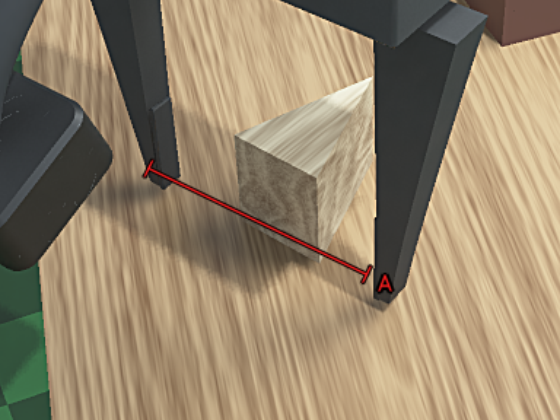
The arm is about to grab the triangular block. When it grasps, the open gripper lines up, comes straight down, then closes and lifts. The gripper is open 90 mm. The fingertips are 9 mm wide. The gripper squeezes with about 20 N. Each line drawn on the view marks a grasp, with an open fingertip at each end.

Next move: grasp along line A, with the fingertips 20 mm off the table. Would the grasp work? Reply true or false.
false
